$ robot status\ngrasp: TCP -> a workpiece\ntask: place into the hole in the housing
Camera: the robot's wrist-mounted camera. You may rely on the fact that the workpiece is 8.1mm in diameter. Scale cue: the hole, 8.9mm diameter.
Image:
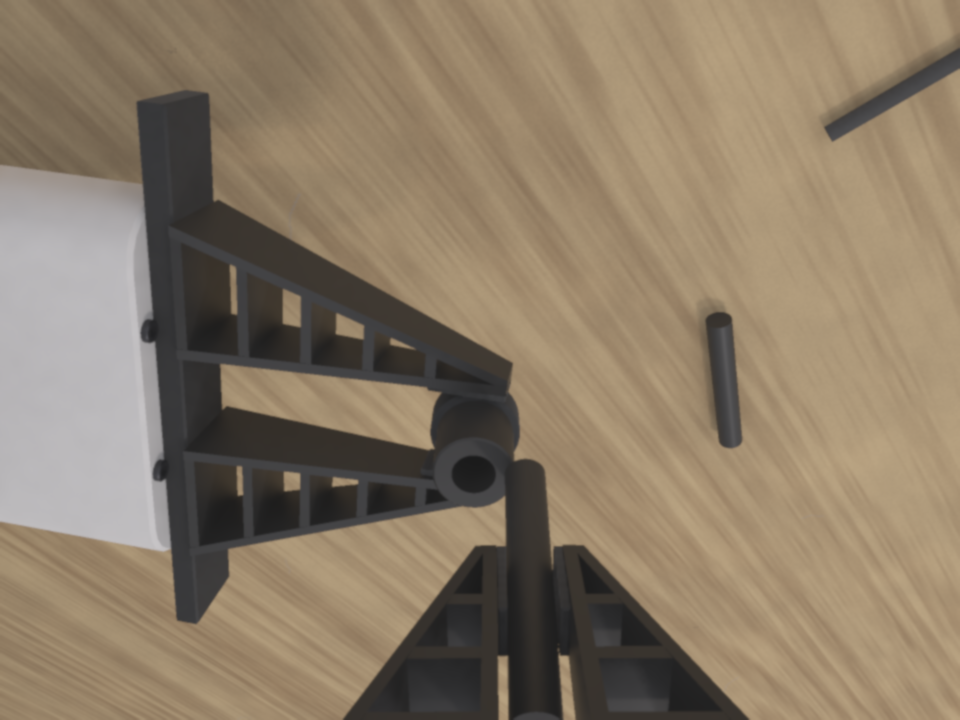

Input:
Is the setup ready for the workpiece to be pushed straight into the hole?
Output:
No. Tilt the workpiece's back end 10° toward the camera, pivoting on its tip. Shift the workpiece 10.2 mm left. Then guide it straight in.

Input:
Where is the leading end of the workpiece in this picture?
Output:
(525, 474)

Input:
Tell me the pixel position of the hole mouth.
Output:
(473, 474)

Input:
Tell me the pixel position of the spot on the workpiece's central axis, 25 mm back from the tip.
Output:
(529, 572)

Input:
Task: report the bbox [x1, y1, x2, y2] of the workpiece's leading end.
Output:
[504, 458, 545, 489]

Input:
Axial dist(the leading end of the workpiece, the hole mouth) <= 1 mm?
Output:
Yes

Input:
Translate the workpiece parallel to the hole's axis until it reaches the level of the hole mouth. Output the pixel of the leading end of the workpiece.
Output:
(524, 471)

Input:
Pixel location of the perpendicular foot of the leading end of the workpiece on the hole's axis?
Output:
(473, 476)

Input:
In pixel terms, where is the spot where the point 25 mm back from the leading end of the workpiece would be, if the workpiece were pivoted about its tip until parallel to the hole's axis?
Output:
(530, 554)
